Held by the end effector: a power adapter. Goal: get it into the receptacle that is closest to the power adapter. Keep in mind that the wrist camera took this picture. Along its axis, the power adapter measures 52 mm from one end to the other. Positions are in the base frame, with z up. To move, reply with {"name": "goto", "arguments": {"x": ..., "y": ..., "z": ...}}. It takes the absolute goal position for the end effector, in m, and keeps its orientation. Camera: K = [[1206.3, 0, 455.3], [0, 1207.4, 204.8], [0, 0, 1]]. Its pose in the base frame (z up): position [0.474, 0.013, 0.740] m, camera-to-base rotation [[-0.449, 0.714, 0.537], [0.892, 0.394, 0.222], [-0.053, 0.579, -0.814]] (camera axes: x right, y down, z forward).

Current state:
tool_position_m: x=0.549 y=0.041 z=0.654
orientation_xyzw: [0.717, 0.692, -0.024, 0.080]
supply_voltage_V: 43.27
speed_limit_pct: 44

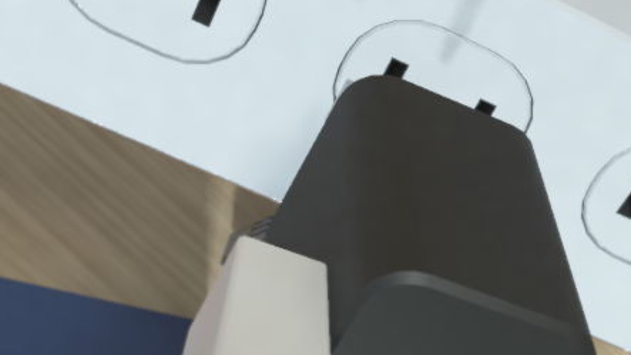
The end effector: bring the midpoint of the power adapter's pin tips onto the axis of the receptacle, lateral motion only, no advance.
{"name": "goto", "arguments": {"x": 0.548, "y": 0.047, "z": 0.654}}
